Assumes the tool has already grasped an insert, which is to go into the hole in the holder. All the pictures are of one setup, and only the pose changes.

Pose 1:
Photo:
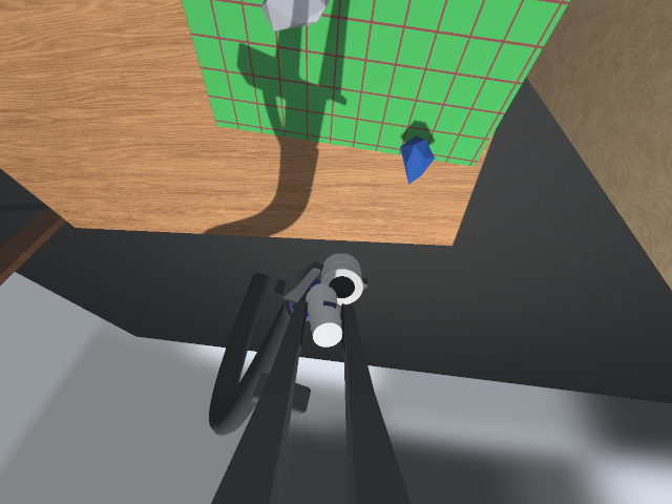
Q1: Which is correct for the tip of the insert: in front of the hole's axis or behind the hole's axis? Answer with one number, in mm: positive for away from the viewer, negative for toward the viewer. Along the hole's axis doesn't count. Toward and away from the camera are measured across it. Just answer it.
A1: 4

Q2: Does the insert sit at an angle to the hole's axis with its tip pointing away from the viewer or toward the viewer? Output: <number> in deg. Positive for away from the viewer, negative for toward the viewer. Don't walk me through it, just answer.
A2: 3

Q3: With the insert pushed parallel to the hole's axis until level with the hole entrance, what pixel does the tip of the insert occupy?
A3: (320, 291)

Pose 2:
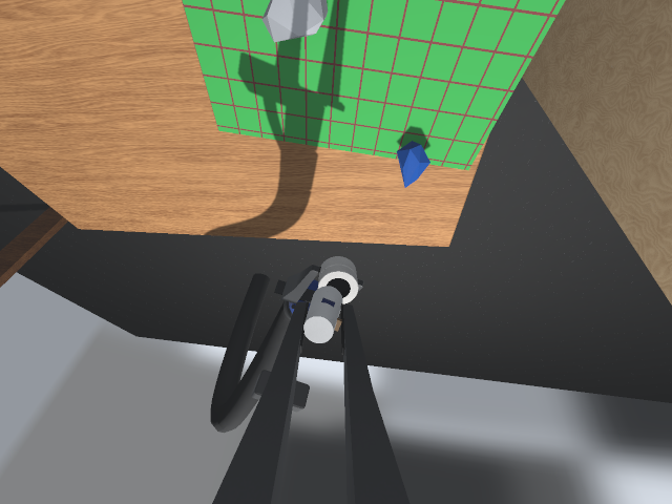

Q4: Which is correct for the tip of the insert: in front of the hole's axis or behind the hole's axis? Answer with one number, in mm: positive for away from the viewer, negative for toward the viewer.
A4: -2

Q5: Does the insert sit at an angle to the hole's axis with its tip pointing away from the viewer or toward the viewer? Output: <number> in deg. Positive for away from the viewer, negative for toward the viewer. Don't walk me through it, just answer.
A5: 10

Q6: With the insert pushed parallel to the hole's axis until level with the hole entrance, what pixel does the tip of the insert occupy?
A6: (329, 286)

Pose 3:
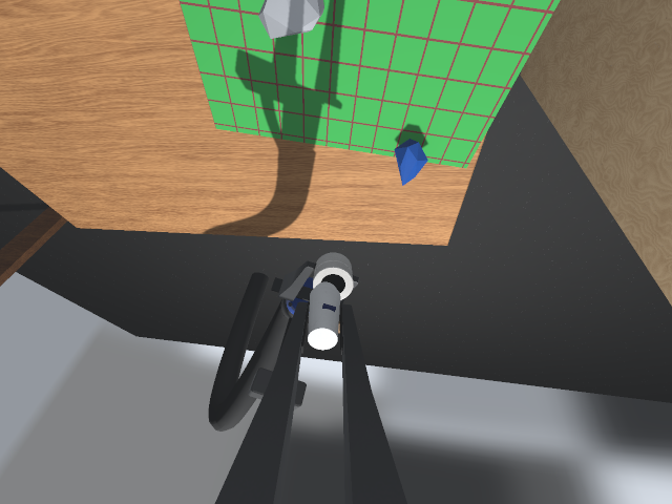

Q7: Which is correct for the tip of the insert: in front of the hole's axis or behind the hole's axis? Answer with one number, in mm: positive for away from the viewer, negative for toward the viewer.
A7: -2

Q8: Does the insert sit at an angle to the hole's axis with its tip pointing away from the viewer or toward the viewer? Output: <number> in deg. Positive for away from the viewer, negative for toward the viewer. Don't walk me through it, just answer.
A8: -3

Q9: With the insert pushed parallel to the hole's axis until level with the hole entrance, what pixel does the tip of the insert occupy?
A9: (326, 281)
